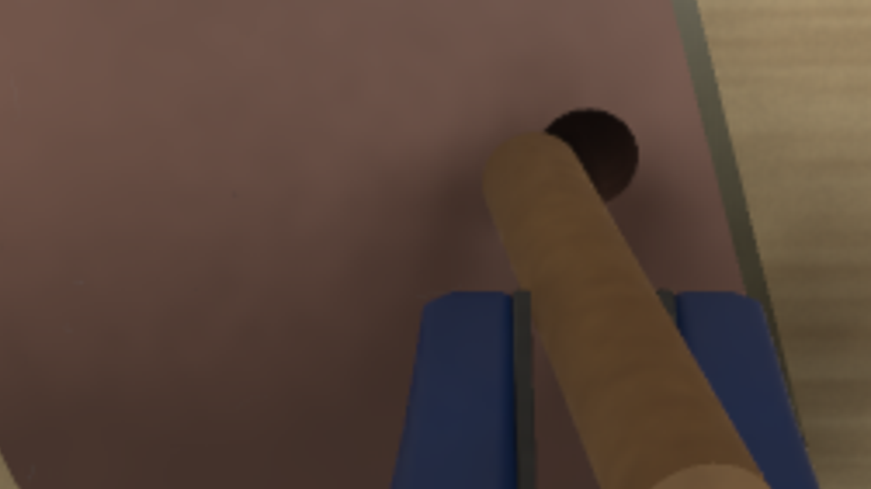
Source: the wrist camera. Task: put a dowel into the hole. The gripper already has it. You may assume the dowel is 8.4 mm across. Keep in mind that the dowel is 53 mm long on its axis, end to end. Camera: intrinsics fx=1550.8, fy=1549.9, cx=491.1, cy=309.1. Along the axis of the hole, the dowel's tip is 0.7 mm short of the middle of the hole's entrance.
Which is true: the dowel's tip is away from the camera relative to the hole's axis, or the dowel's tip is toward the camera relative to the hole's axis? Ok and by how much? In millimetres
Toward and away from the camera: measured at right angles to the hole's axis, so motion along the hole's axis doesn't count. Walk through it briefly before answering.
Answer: Tip at (531, 180), hole at (586, 158)
Gap along the axis ≈ 0.7 mm
Pushed straight in, it lands at (531, 176)
Its miss has a component of 9.8 px away from the camera
Scale that way ≈ 11.15 px/mm
Offset = 9.8 / 11.15 = 0.9 mm
Answer: 0.9 mm away
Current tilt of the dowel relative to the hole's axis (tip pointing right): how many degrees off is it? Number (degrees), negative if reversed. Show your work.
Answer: Tip at (531, 180)
30 mm back along its center line: (608, 338)
If it were straight, that would be at (549, 345)
The difference has a component of 59.9 px right
At about 15.09 px/mm, that's 59.9 / 15.09 = 4.0 mm
Its back end leans asin(4.0 / 30) = 8° that way, so its tip points left
Answer: -8
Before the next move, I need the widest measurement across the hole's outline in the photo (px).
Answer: 105
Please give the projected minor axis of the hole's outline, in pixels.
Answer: 97
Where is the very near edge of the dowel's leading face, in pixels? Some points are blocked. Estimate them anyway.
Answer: (523, 133)
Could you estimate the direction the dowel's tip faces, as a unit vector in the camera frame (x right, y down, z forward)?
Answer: [-0.15, -0.43, 0.89]
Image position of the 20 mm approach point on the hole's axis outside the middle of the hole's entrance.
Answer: (606, 256)
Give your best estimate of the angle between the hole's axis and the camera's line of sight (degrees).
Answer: 21
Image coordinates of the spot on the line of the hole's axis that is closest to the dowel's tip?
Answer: (587, 161)
